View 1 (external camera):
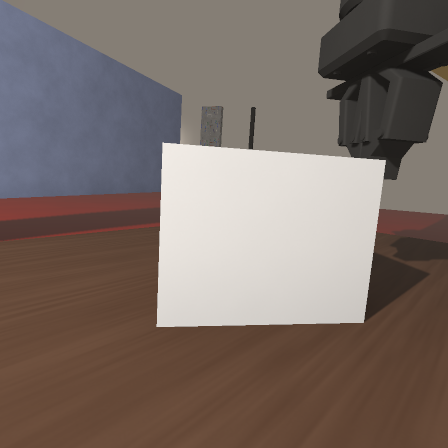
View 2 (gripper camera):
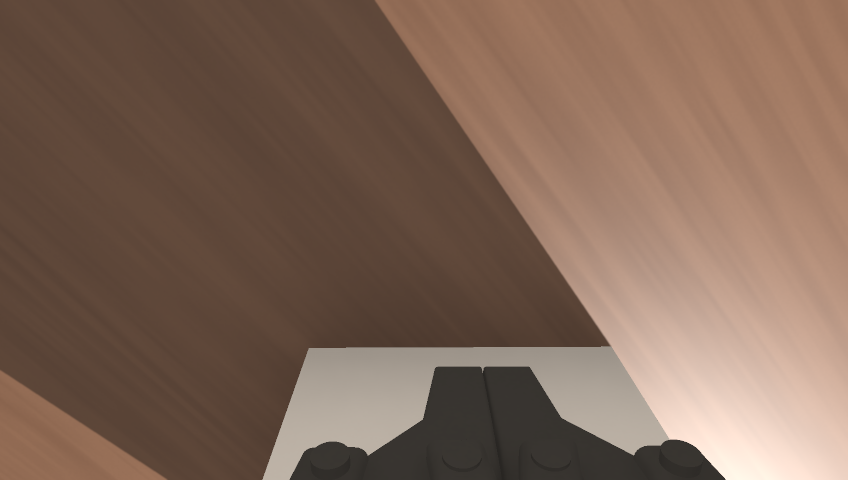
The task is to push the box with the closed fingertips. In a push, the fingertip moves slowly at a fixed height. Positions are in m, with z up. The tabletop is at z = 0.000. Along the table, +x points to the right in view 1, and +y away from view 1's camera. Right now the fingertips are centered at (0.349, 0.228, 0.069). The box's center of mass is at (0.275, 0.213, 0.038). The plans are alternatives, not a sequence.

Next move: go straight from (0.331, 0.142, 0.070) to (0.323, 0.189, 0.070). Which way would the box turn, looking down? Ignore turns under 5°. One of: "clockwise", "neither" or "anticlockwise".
anticlockwise

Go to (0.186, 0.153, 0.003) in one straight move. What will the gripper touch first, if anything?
The box

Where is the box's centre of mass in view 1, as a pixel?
(248, 225)

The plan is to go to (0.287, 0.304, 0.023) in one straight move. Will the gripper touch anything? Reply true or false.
true

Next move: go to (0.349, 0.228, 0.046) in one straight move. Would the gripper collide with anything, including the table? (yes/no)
no

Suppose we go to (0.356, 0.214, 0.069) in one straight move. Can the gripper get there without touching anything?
Yes.
